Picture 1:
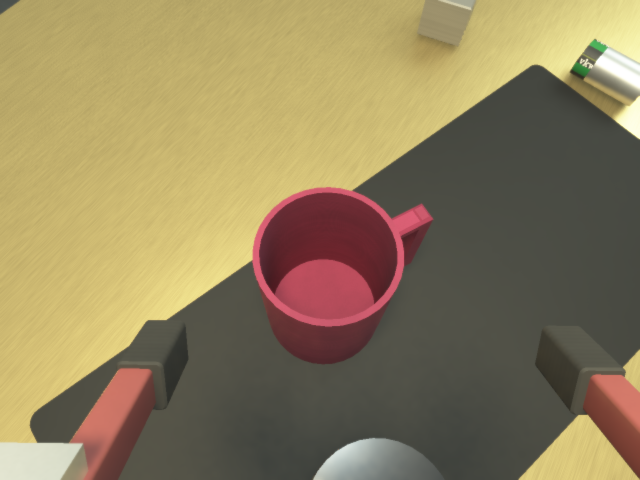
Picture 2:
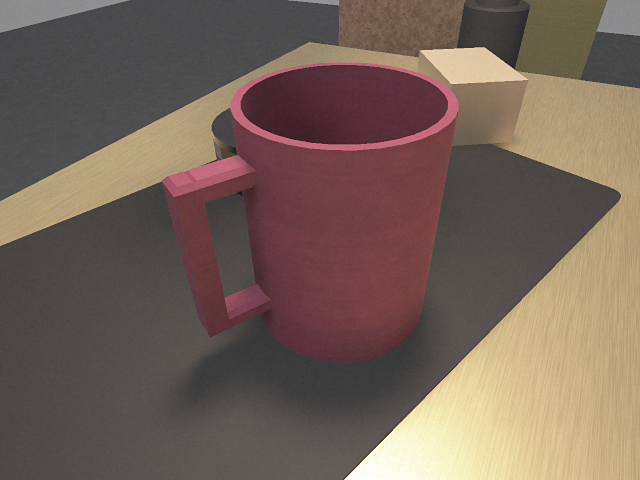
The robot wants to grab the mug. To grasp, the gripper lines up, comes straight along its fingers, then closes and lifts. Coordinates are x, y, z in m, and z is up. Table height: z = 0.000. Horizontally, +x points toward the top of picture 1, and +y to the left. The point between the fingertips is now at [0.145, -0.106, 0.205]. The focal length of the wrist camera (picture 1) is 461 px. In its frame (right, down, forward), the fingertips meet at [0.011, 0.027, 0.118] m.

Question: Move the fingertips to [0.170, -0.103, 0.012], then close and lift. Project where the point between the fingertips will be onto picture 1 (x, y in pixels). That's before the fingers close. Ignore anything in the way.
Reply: [326, 372]

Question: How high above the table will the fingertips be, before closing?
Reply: 0.012 m

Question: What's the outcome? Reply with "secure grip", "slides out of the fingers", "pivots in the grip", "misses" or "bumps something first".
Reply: misses

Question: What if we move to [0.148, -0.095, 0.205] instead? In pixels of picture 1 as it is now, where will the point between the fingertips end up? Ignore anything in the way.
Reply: [318, 328]

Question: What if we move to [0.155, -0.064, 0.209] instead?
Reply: [201, 298]
